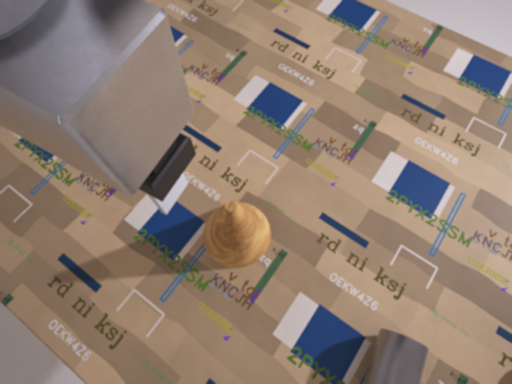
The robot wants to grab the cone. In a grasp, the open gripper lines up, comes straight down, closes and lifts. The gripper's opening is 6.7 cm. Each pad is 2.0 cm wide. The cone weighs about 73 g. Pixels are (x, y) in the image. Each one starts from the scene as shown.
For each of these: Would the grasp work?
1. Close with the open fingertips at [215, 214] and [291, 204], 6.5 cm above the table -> Yes
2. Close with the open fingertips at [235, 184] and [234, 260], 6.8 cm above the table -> Yes
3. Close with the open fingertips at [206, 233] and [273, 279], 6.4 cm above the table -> No
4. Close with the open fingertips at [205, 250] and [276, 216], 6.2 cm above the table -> No
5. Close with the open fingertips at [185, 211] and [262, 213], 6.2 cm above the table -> Yes
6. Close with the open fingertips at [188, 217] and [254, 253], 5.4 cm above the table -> No
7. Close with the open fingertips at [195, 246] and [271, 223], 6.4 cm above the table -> No
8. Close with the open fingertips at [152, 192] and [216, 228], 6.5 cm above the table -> No
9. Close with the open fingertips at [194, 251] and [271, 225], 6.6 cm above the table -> No
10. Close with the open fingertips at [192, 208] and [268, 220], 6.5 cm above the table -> Yes
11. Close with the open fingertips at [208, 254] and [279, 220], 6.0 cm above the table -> No
